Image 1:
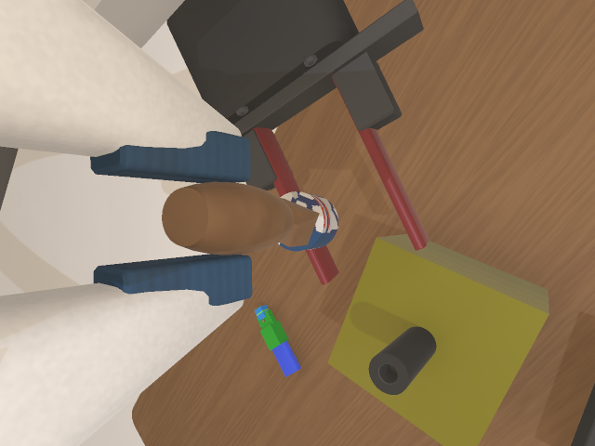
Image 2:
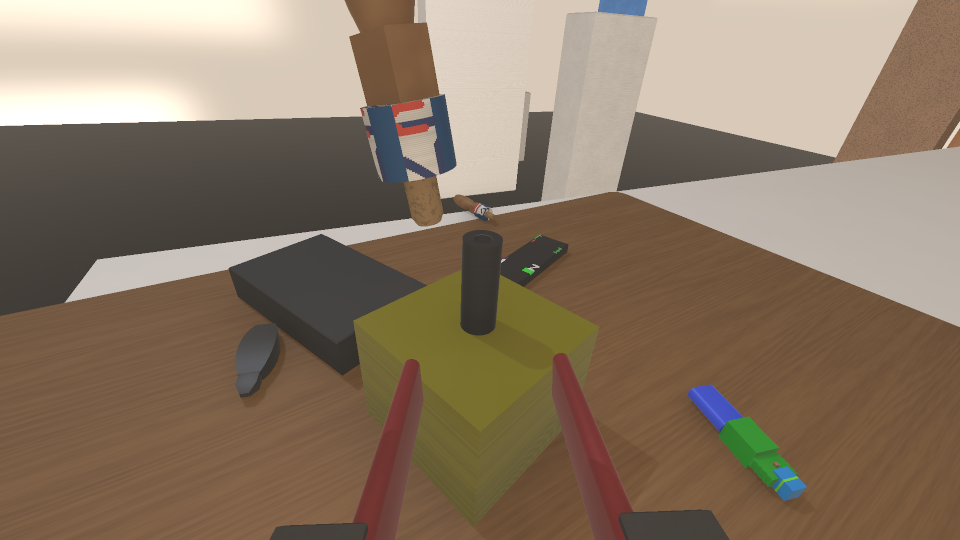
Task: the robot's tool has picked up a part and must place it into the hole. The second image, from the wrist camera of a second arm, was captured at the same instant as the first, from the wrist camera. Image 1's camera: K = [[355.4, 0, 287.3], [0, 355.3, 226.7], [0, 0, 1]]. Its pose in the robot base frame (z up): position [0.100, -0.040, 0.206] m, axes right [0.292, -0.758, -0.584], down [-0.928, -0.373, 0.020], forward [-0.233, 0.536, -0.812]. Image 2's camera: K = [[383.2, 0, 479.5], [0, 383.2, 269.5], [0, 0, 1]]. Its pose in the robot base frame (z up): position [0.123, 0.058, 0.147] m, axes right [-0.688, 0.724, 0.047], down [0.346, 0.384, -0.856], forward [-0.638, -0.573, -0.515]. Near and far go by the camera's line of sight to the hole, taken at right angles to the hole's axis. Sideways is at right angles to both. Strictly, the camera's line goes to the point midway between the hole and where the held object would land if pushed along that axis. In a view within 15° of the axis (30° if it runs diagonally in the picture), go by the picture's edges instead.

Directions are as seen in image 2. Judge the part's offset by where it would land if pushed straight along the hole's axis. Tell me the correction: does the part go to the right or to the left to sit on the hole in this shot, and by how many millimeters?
To the right, 13 millimeters
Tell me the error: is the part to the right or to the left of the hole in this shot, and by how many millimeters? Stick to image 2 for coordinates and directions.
To the left, 13 millimeters
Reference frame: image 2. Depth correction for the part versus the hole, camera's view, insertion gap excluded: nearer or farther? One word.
farther
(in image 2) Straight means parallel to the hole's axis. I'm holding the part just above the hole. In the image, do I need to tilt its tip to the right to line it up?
No
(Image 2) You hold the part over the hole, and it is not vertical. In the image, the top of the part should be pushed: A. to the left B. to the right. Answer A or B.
B
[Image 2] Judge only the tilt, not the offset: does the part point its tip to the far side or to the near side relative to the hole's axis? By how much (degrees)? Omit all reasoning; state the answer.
3° to the near side
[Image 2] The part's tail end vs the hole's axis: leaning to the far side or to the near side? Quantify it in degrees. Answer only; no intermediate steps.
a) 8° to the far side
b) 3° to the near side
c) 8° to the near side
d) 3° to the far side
d
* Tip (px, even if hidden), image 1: (324, 222)
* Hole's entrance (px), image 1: (388, 374)
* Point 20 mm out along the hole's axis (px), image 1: (363, 398)
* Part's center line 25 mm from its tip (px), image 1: (288, 221)
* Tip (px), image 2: (429, 221)
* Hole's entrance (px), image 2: (482, 238)
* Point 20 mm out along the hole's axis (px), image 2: (485, 181)
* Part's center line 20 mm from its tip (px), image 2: (404, 107)
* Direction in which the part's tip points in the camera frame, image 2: [0.14, 0.87, 0.47]
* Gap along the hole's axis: 28 mm
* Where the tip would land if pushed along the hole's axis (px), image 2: (431, 336)
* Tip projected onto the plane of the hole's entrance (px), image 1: (365, 221)
